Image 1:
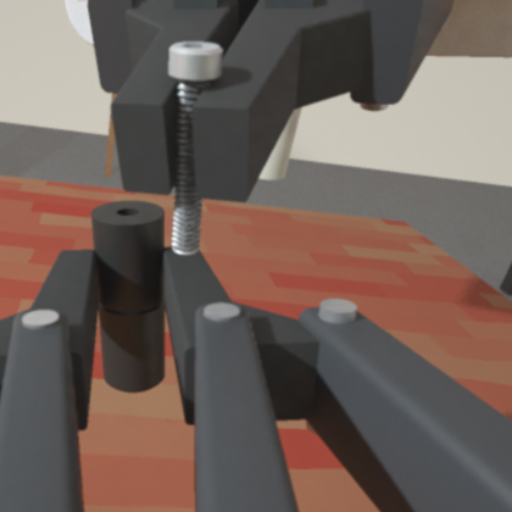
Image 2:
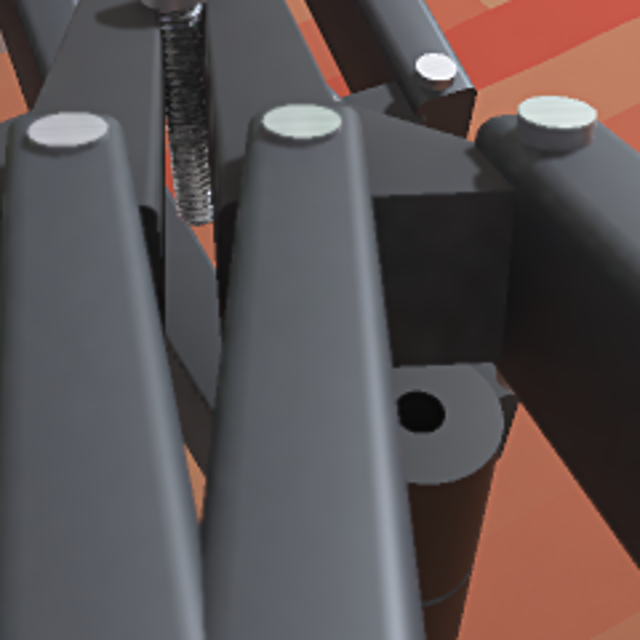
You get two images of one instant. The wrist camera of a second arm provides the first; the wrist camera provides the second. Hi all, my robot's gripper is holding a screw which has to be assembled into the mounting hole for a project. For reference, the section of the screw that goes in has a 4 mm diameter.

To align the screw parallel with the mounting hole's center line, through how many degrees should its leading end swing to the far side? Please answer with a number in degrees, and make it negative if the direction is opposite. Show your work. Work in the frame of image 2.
Leading end at (197, 213)
20 mm back along its center line: (179, 26)
If it were straight, that would be at (192, 35)
The difference has a component of 9.3 px to the far side
At about 7.13 px/mm, that's 9.3 / 7.13 = 1.3 mm
Its rear end leans asin(1.3 / 20) = 4° that way, so its leading end points to the near side
=> +4
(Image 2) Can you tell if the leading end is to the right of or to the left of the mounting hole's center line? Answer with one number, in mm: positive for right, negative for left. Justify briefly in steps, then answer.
Leading end at (197, 213), mounting hole at (419, 412)
Gap along the axis ≈ 3.2 mm
Pushed straight in, it lands at (198, 238)
Its miss has a component of 227.5 px left
Scale that way ≈ 11.45 px/mm
Offset = 227.5 / 11.45 = 19.9 mm
=> -19.9
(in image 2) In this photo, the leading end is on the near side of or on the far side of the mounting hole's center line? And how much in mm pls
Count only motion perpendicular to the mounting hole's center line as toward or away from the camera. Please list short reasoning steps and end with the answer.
Image 2: leading end at (197, 213), mounting hole at (419, 412)
Image 1: leading end at (185, 249), mounting hole at (127, 212)
Let g be the gap along the axis, d the offset away from image 2's camera, and s the offset to the right in image 2
s ≈ -19.9 mm
In image 2 it looks 13.9 mm out along the axis: 0.62 g + 0.78 d + 0.12 s = 13.9
In image 1 it looks -5.5 mm out along the axis: 0.94 g - 0.29 d + 0.16 s = -5.5
Solving: g = 3.2 mm, d = 18.3 mm
=> far side, 18.3 mm
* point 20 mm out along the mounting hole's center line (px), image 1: (122, 96)
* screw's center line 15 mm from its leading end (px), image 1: (191, 144)
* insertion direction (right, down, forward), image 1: [0.01, 0.86, 0.51]
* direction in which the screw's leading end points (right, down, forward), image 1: [-0.02, 0.81, 0.59]
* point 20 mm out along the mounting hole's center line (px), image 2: (445, 235)
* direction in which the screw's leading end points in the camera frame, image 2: [0.05, 0.82, 0.57]
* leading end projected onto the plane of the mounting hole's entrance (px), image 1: (185, 269)
